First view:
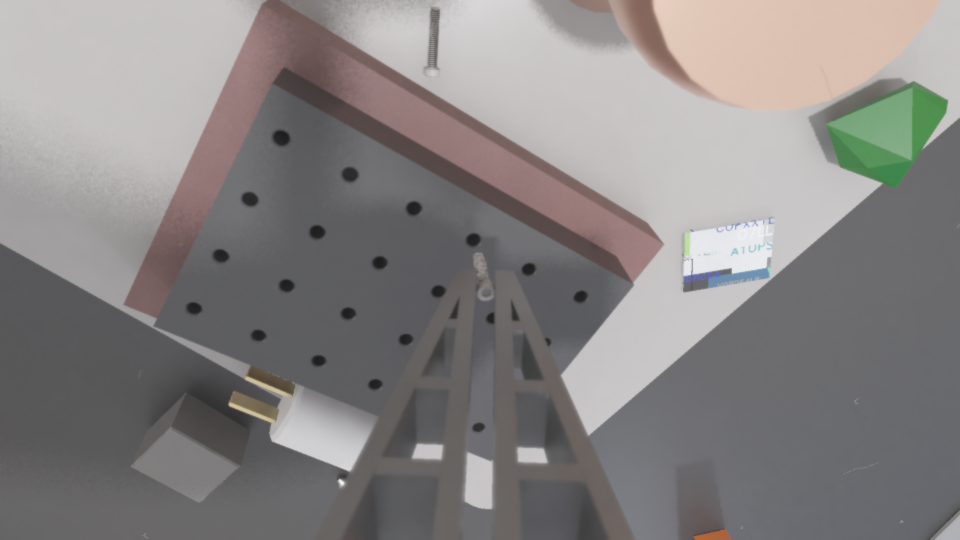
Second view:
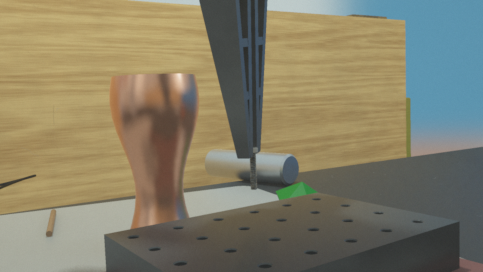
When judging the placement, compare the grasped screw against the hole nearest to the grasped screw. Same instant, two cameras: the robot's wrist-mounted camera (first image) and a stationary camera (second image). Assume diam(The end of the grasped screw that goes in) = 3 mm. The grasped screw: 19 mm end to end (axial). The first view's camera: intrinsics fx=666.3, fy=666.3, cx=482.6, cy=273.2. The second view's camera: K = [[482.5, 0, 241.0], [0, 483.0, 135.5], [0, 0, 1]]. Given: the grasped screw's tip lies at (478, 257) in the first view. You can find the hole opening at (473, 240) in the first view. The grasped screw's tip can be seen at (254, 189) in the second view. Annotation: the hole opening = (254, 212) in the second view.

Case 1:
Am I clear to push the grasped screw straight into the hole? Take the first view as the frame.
Yes. It's lined up and straight, so push it straight in.
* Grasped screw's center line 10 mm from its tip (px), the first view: (482, 275)
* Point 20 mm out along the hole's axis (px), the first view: (481, 275)
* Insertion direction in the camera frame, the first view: [-0.11, -0.48, 0.87]
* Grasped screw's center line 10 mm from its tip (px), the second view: (253, 166)
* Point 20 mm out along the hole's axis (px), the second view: (252, 167)
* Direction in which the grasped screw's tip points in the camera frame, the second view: [0.04, 1.00, 0.08]
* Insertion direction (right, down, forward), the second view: [0.04, 1.00, 0.08]
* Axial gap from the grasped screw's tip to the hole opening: 10 mm
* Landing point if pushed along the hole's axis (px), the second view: (254, 211)
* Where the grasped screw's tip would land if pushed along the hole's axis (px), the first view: (474, 240)
